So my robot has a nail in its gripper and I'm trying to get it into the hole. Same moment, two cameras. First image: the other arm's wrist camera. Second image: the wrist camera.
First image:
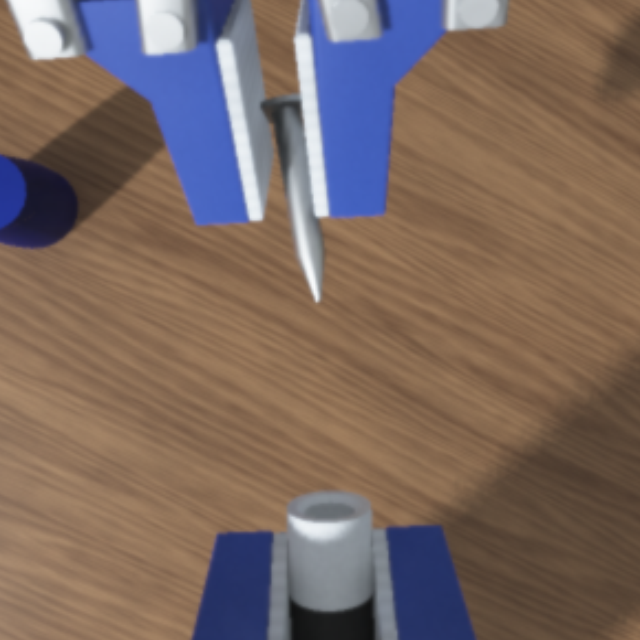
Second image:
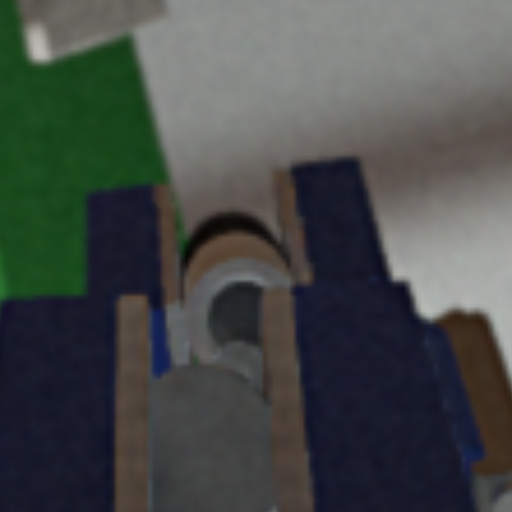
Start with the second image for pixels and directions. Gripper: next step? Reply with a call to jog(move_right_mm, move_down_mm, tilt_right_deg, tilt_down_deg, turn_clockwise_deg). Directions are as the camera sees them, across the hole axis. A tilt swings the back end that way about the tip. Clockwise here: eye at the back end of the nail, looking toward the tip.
jog(1.3, 5.1, 9, 5, 0)
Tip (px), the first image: (318, 301)
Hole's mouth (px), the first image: (328, 505)
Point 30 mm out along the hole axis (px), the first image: (322, 298)
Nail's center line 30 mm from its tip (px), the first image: (286, 115)
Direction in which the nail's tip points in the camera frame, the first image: [0.17, 0.97, -0.15]
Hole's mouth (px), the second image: (243, 321)
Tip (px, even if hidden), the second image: (248, 356)
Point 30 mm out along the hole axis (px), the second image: (264, 424)
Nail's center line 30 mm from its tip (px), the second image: (205, 451)
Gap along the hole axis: 29.2 mm
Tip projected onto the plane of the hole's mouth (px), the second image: (231, 269)
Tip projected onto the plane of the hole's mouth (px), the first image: (324, 493)
